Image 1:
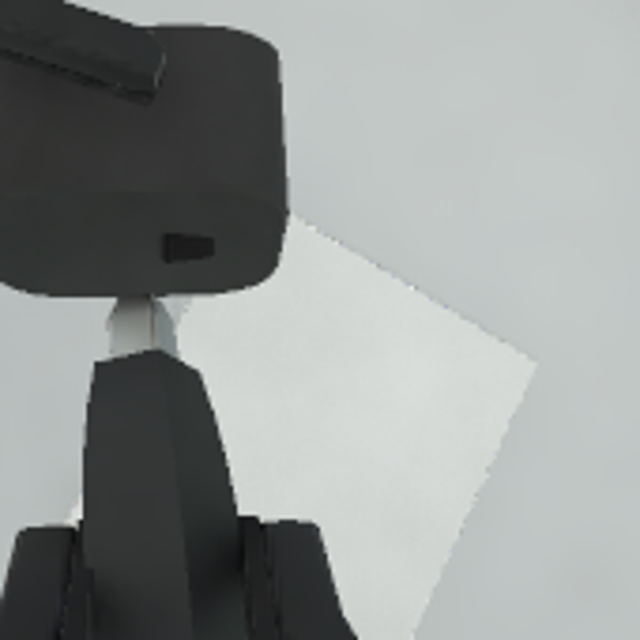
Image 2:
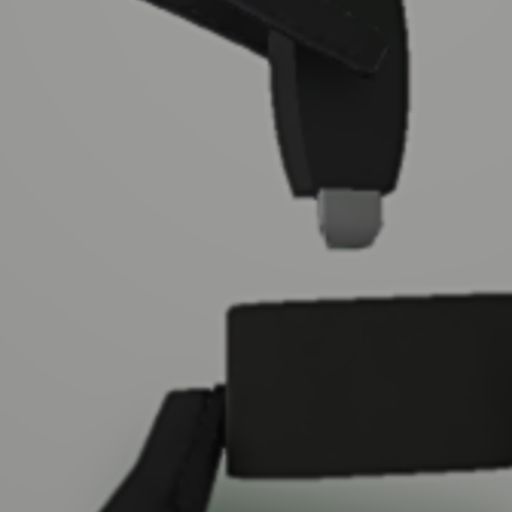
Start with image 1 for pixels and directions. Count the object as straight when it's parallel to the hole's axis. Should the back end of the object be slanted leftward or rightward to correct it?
It should be slanted leftward.
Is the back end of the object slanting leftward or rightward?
It slants rightward.
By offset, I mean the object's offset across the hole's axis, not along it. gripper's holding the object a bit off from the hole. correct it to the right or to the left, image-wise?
to the right
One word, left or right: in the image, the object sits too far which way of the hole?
left
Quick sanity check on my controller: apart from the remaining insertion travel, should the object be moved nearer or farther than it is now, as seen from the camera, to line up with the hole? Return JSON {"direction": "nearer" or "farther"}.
{"direction": "farther"}
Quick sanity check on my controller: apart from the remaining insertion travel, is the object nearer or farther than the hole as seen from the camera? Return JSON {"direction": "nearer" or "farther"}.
{"direction": "nearer"}
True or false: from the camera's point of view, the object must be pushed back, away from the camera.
True
